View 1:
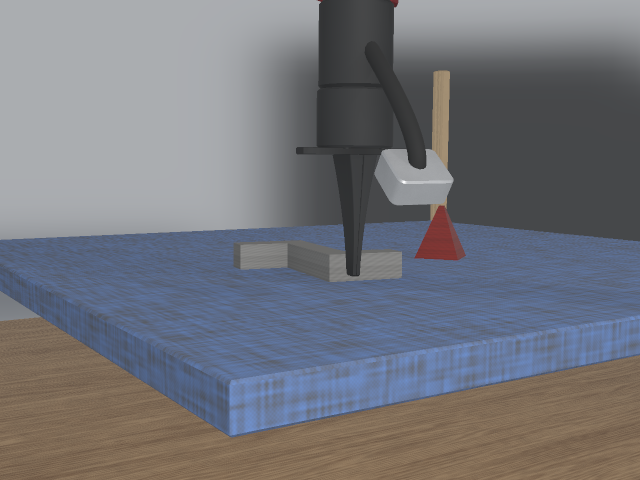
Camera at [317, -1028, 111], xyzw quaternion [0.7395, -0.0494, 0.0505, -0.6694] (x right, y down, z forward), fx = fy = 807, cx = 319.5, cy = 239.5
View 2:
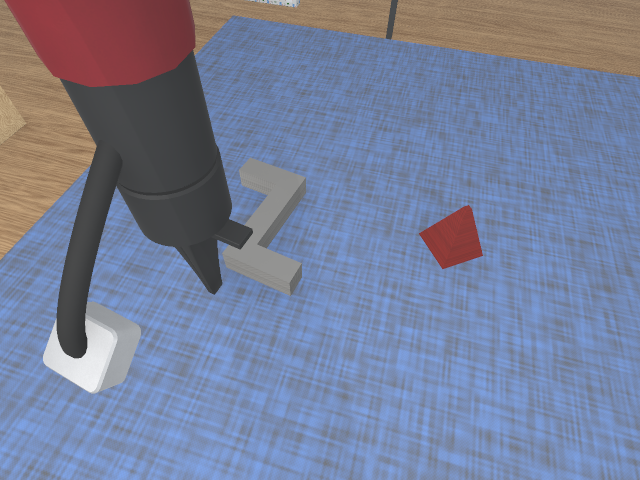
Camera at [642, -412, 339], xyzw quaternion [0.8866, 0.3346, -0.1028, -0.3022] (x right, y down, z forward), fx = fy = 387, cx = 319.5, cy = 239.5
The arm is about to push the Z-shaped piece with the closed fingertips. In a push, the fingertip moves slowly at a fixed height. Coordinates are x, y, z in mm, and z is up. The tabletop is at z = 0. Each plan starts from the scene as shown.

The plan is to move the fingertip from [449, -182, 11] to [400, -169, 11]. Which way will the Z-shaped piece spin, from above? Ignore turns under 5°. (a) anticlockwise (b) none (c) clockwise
a

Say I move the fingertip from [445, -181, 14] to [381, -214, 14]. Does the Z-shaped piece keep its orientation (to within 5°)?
No

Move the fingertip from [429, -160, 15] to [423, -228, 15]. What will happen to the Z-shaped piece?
It slides, and turns counterclockwise by about 10° (seen from above).

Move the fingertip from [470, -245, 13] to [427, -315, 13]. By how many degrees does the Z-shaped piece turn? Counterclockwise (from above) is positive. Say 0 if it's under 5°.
-29

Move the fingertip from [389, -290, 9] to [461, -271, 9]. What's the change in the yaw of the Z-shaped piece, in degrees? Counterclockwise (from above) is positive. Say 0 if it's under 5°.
26
